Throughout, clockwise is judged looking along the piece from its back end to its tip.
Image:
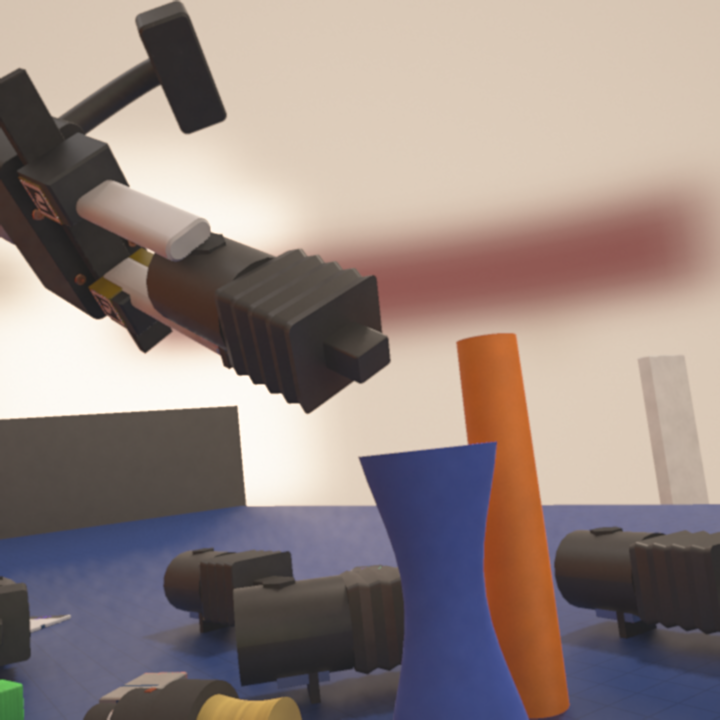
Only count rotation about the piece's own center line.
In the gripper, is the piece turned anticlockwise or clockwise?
Anticlockwise
